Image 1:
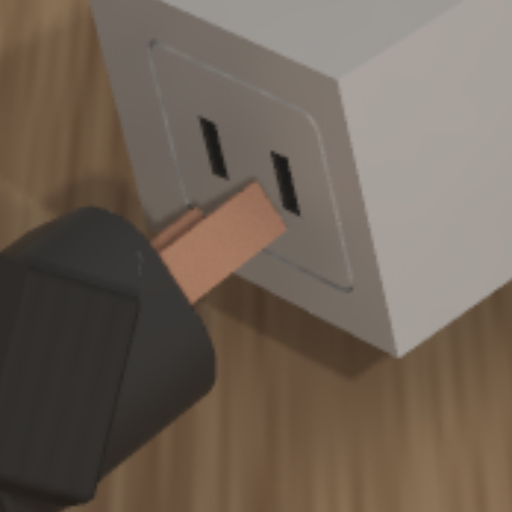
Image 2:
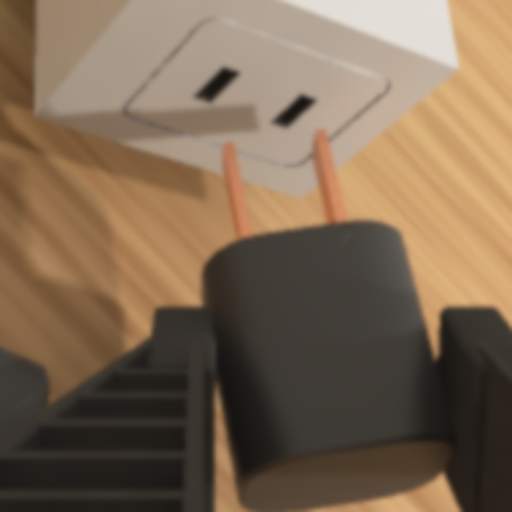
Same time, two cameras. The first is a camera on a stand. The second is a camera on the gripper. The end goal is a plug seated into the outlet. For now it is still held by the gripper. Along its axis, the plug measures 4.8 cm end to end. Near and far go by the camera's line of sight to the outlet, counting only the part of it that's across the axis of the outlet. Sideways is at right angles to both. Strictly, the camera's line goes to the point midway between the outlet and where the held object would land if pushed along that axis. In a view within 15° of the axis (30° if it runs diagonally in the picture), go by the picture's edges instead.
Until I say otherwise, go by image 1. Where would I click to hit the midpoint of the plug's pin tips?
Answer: (240, 218)

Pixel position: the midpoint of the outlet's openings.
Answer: (249, 165)

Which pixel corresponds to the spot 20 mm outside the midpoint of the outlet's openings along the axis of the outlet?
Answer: (106, 256)

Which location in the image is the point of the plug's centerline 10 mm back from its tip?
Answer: (177, 266)

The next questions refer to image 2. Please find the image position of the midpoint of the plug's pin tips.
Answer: (272, 146)

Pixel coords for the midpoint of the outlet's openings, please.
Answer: (255, 98)

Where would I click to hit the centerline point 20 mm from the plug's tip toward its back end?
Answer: (301, 275)

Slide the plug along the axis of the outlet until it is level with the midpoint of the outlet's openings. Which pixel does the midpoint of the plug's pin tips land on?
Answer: (270, 116)

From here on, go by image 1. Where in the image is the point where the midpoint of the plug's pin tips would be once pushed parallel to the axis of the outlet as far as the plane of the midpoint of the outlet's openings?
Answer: (276, 194)

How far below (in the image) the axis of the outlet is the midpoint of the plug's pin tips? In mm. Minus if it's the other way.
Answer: 4.3

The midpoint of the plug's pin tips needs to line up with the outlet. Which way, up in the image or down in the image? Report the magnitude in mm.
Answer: up, 4.3 mm

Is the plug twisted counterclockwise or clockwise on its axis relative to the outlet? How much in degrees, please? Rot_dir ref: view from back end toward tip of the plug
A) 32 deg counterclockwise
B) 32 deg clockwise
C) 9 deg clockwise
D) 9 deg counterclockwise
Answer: A

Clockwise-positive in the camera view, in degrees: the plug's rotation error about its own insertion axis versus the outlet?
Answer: -32°

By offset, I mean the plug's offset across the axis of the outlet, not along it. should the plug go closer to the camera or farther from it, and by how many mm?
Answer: farther from the camera, 1.8 mm

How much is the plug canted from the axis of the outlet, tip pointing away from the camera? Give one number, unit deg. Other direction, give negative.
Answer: 7

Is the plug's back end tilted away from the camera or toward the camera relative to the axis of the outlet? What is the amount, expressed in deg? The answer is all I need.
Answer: toward, 7 deg

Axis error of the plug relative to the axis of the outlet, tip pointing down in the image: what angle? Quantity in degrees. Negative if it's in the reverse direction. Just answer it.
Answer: -4

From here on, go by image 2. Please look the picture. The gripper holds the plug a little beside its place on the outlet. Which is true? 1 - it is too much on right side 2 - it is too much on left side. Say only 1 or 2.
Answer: 1

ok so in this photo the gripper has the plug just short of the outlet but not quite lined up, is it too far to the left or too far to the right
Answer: too far to the right
